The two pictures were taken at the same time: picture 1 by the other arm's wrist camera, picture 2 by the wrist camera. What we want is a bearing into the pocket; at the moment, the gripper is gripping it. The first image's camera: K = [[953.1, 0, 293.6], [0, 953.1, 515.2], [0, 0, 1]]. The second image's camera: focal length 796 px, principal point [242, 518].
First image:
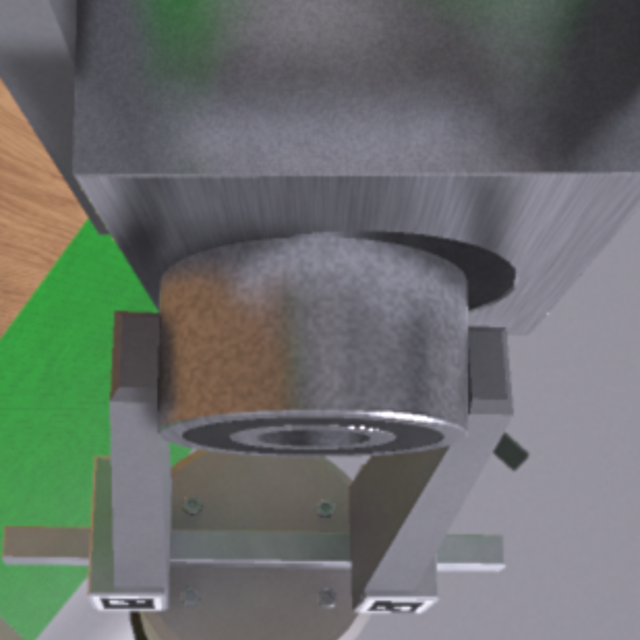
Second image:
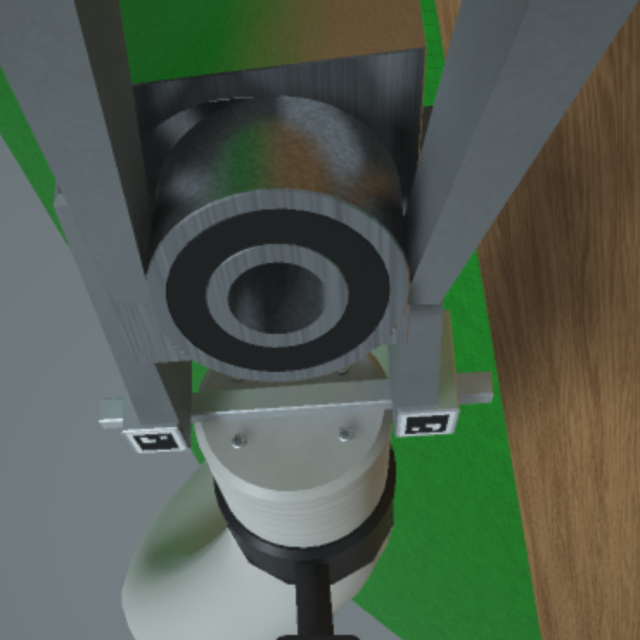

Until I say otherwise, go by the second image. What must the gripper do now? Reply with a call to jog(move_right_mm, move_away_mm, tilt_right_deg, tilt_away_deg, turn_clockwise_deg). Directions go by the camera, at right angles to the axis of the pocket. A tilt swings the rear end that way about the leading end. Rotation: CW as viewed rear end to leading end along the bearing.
jog(-6.2, 1.2, 0, 0, 0)
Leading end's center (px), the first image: [313, 290]
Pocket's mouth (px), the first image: [356, 288]
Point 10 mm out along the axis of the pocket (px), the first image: [355, 355]
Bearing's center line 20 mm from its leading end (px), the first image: [312, 424]
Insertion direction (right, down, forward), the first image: [0.01, -1.00, 0.06]
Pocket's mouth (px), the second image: [243, 215]
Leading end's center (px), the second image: [277, 211]
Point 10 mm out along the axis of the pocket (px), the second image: [242, 254]
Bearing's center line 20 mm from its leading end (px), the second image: [277, 291]
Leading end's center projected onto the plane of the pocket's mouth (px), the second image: [277, 210]
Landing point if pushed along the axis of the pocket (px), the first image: [313, 288]
